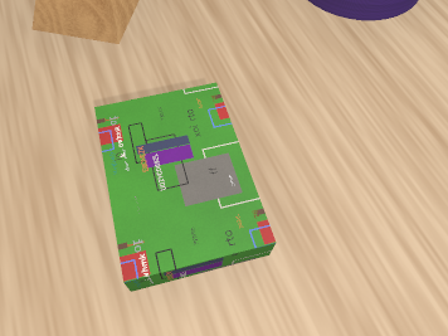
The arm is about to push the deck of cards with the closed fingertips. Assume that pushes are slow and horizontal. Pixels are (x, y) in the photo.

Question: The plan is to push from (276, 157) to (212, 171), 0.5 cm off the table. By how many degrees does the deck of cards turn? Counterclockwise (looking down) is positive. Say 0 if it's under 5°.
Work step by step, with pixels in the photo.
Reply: In the photo, it goes mostly left.
The center of mass is at (177, 177).
The push's line passes through the center of mass.
Pushing left, through the center of mass, slides it with almost no turn.
Answer: 0
